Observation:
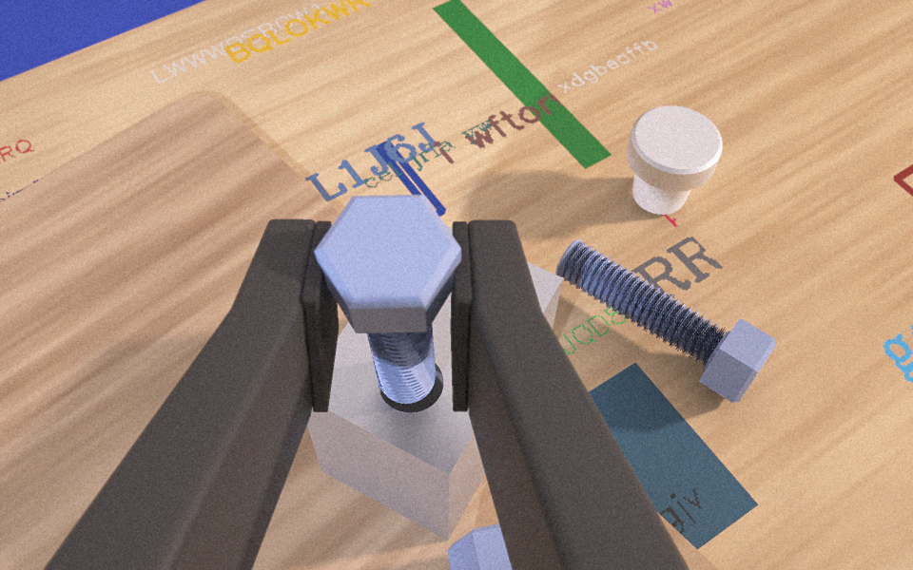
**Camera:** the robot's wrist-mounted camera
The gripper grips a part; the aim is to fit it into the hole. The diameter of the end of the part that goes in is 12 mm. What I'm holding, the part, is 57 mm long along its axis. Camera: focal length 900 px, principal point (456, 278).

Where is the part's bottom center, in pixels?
(406, 376)
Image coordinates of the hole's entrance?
(411, 382)
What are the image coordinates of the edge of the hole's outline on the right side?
(443, 380)
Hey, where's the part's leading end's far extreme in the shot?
(405, 350)
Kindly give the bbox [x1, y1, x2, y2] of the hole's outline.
[378, 353, 443, 412]
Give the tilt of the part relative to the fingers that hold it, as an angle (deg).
61 deg
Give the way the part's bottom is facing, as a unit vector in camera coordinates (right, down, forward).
[0.00, 0.43, 0.90]
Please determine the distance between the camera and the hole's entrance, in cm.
18.6 cm
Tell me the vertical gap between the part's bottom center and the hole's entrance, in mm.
2.1 mm
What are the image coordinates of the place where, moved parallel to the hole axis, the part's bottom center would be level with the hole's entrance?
(407, 381)
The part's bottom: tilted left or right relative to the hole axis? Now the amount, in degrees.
right, 1 deg
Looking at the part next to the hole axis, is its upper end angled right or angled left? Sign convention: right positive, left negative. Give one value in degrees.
-1
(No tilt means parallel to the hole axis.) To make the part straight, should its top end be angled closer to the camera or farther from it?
It should be angled farther from the camera.
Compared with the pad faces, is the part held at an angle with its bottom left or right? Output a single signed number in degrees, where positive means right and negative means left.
2
